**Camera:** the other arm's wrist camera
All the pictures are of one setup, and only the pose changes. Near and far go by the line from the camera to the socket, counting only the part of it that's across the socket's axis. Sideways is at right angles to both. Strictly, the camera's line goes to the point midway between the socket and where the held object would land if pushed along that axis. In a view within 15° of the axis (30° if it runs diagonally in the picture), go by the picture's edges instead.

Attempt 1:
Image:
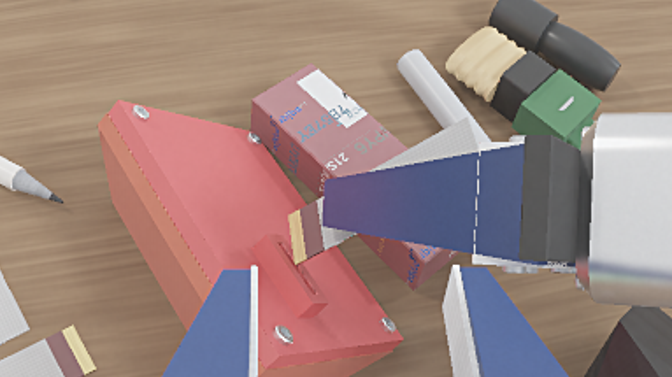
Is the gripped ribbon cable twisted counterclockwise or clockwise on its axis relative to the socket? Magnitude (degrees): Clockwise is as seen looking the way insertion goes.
clockwise, 22 deg
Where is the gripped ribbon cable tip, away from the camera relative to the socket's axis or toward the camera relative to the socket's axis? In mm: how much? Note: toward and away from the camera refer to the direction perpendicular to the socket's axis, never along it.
away, 5.4 mm
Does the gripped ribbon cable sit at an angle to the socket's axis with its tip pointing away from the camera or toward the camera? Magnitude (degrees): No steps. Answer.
away, 3 deg

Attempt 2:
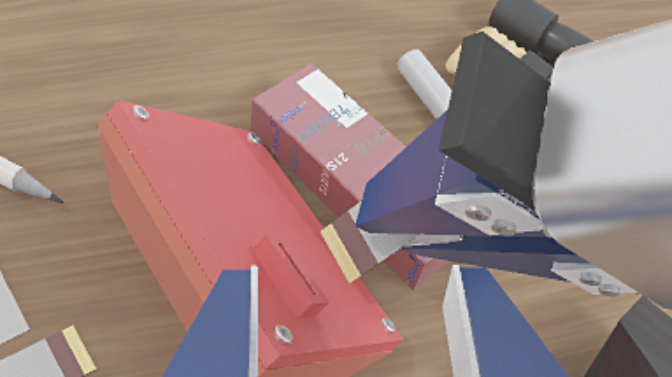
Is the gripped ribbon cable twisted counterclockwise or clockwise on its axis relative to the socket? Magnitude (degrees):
counterclockwise, 1 deg
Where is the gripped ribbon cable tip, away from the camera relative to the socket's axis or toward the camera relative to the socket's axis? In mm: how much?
away, 2.3 mm
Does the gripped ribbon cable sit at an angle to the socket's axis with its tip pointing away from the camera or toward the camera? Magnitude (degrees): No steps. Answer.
toward, 2 deg

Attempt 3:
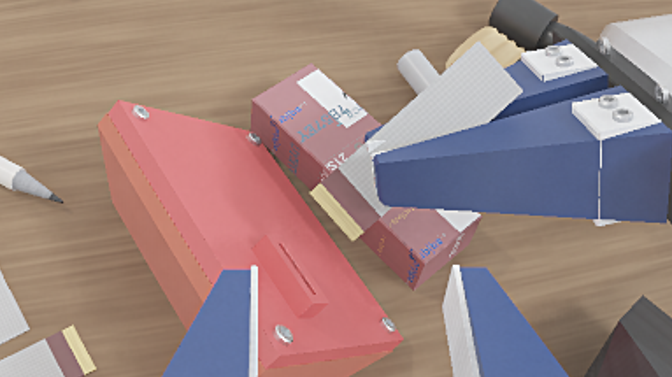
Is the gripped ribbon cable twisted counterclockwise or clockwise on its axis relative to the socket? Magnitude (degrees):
counterclockwise, 25 deg
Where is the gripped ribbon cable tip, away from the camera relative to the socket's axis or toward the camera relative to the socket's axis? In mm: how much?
toward, 3.6 mm
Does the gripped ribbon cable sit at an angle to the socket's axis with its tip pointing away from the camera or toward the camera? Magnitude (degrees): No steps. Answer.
toward, 9 deg

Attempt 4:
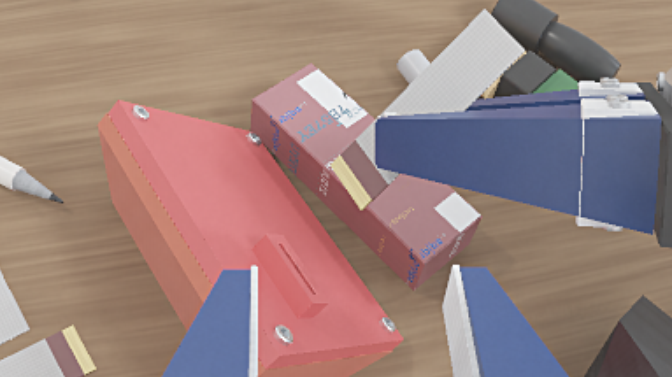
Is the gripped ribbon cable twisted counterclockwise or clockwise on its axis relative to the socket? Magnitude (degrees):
clockwise, 7 deg
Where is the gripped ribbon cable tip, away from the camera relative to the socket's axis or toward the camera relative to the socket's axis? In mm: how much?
away, 2.7 mm
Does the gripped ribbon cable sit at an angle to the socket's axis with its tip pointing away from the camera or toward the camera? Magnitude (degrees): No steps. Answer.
toward, 3 deg

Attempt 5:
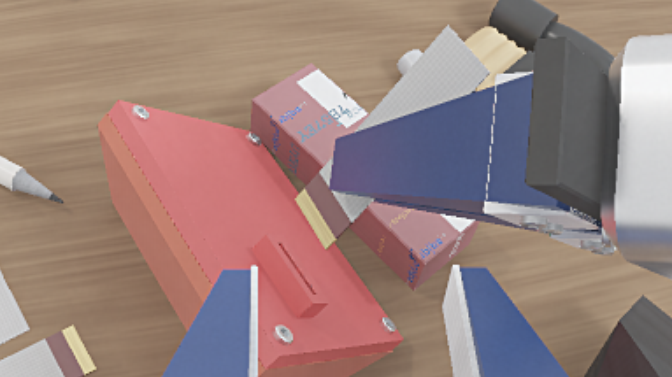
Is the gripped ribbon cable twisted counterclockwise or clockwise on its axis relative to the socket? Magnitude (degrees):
clockwise, 8 deg
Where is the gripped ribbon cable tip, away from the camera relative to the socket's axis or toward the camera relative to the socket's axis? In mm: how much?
toward, 15.3 mm
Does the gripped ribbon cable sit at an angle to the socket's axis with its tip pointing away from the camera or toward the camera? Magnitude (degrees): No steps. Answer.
away, 4 deg

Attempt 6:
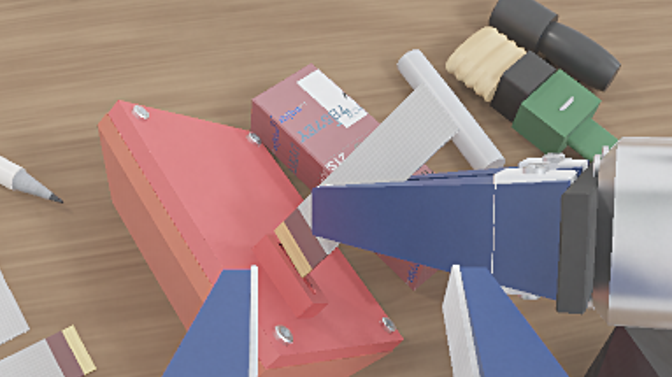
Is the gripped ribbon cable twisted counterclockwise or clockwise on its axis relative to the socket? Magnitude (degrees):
clockwise, 5 deg
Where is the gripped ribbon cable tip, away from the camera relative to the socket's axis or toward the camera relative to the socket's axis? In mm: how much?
away, 0.8 mm
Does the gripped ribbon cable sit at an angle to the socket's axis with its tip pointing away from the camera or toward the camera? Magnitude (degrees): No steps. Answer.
0 deg

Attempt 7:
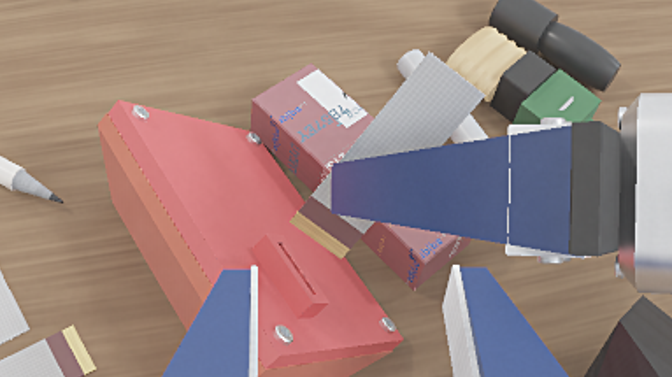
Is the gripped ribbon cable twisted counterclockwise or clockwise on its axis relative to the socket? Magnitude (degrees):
counterclockwise, 36 deg
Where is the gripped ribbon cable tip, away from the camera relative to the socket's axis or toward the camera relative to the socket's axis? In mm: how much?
toward, 4.2 mm
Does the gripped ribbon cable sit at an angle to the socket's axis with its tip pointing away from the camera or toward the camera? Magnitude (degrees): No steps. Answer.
away, 6 deg
